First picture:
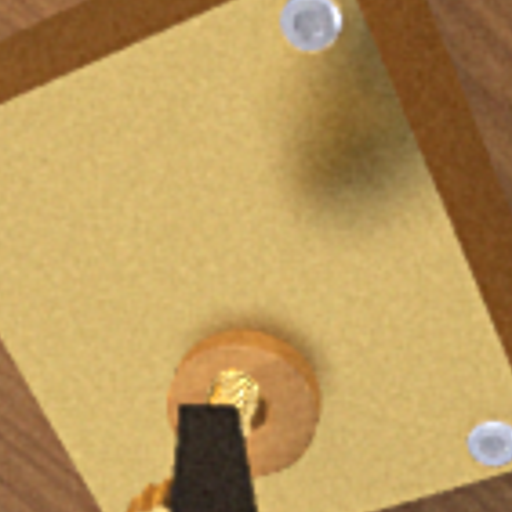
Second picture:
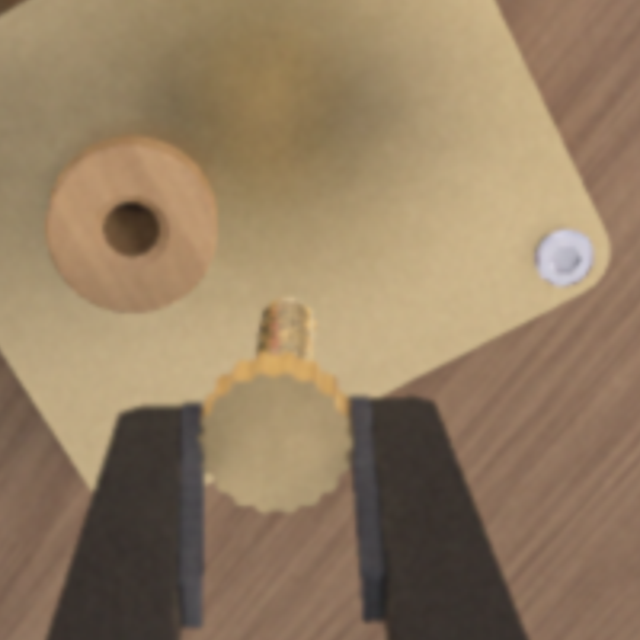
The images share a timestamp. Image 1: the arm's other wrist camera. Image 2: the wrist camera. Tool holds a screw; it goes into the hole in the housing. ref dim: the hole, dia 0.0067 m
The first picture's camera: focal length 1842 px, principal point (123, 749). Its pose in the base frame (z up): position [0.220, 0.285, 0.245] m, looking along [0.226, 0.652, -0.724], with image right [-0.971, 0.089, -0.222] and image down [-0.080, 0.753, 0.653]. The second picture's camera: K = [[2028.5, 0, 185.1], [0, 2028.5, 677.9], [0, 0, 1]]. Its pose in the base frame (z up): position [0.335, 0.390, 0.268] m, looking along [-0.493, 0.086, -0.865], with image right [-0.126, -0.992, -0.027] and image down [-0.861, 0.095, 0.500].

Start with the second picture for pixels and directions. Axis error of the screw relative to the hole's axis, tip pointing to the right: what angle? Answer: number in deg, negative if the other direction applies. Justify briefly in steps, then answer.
Tip at (287, 322)
30 mm back along its center line: (276, 435)
If it were straight, that would be at (292, 433)
The difference has a component of 16.4 px to the left
At about 10.62 px/mm, that's 16.4 / 10.62 = 1.5 mm
Its back end leans asin(1.5 / 30) = 3° that way, so its tip points to the right
Answer: +3

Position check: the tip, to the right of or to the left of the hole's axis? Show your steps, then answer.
Tip at (287, 322), hole at (130, 232)
Gap along the axis ≈ 23.7 mm
Pushed straight in, it lands at (284, 251)
Its miss has a component of 154.4 px to the right
Scale that way ≈ 8.56 px/mm
Offset = 154.4 / 8.56 = 18.0 mm
Answer: Right

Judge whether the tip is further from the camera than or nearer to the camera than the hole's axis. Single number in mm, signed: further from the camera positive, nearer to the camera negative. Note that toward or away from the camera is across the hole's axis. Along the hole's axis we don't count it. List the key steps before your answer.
The second picture: tip at (287, 322), hole at (130, 232)
The first picture: tip at (235, 390), hole at (240, 414)
Let g be the gap along the axis, d the offset away from the second picture's camera, and s the offset to the right in the second picture
s ≈ 18.0 mm
In the second picture it looks 6.4 mm out along the axis: 0.31 g + 0.94 d - 0.12 s = 6.4
In the first picture it looks -2.4 mm out along the axis: 0.54 g - 0.13 d - 0.83 s = -2.4
Solving: g = 23.5 mm, d = 1.3 mm
Answer: +1.3

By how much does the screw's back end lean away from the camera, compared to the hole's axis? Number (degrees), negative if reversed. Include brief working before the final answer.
If it were straight, the screw would be seen about 20° from end-on
It's seen about 21° from end-on
Its back end leans 21 - 20 = 1° further from the camera, so its tip points nearer to the camera
Answer: +1
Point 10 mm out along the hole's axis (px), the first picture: (227, 455)
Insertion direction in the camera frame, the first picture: [0.22, -0.65, 0.72]
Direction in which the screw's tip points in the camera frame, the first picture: [0.22, -0.69, 0.69]
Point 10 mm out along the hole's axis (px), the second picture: (126, 260)
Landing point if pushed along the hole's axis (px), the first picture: (268, 294)
